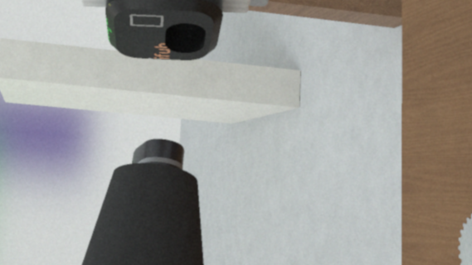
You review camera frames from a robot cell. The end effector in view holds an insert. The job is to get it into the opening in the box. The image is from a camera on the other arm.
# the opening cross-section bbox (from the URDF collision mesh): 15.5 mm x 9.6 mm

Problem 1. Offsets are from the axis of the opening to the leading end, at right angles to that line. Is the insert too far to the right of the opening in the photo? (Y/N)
N

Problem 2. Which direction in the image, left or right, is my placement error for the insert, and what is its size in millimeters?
Left, 5.1 mm

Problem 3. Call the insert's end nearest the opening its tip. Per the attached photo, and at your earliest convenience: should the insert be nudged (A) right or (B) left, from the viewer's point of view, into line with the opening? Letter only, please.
A

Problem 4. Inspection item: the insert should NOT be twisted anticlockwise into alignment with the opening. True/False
False

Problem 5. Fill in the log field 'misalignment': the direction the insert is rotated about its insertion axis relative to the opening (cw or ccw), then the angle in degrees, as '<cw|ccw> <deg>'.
cw 22.6

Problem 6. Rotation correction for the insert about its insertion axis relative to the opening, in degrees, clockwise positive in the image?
-22.6

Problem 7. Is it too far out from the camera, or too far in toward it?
Too far in toward the camera, 1.7 mm.

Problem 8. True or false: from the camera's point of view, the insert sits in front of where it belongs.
True

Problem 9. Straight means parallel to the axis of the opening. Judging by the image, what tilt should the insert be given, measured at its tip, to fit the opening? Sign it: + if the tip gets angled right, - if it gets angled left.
-4.7°
